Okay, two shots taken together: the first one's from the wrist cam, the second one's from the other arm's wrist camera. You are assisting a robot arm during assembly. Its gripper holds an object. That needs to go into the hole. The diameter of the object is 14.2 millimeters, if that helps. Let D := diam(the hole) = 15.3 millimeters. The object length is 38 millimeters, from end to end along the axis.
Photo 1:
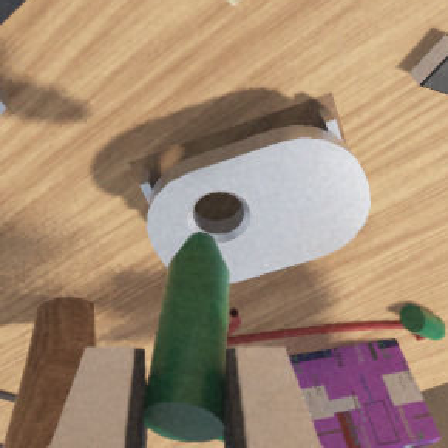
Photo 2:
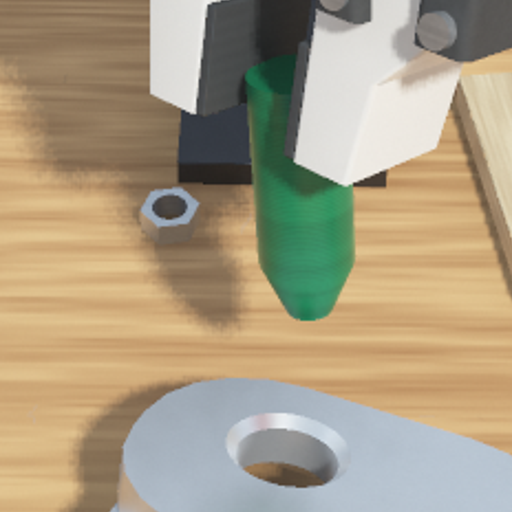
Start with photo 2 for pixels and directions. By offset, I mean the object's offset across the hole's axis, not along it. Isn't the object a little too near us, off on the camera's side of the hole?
No

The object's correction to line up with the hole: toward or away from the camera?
Toward

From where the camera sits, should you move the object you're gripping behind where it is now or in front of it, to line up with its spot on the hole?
In front

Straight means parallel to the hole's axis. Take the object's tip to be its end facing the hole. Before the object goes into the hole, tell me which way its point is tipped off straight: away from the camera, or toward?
Away

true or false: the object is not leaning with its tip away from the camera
false

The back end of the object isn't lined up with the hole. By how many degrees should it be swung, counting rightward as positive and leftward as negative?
+10.9°

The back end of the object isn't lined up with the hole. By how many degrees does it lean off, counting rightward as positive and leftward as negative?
-10.9°
